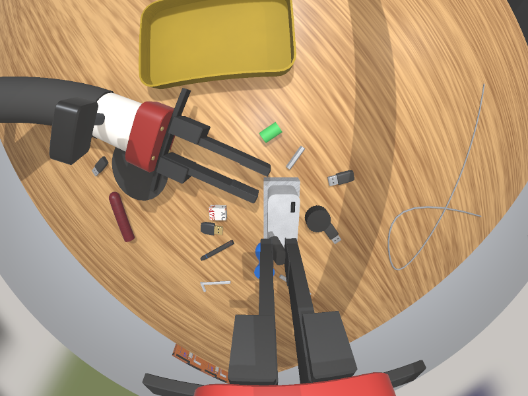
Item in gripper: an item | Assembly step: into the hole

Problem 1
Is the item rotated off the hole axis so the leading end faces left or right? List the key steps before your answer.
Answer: Leading end at (269, 237)
30 mm back along its center line: (279, 254)
If it were straight, that would be at (270, 255)
The difference has a component of 8.3 px right
At about 1.24 px/mm, that's 8.3 / 1.24 = 6.7 mm
Its rear end leans asin(6.7 / 30) = 13° that way, so its leading end points left
Answer: left
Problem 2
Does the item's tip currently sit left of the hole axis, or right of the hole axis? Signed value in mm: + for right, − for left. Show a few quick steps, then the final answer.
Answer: Leading end at (269, 237), hole at (292, 207)
Gap along the axis ≈ 43.5 mm
Pushed straight in, it lands at (268, 217)
Its miss has a component of 25.3 px left
Scale that way ≈ 0.92 px/mm
Offset = 25.3 / 0.92 = 27.5 mm
Answer: -27.5
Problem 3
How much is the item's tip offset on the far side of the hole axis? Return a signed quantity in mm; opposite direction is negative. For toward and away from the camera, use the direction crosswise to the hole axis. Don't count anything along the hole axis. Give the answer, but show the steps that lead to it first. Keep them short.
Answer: Leading end at (269, 237), hole at (292, 207)
Gap along the axis ≈ 43.5 mm
Pushed straight in, it lands at (268, 217)
Its miss has a component of 5.5 px away from the camera
Scale that way ≈ 0.83 px/mm
Offset = 5.5 / 0.83 = 6.6 mm
Answer: 6.6
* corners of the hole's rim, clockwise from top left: (291, 202), (295, 202), (294, 212), (290, 212)
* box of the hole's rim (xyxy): [290, 202, 295, 212]
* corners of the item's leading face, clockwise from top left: (267, 231), (272, 231), (272, 242), (267, 242)
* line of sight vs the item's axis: 33°
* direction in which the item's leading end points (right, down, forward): [-0.22, -0.32, 0.92]
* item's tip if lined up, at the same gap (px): (298, 225)
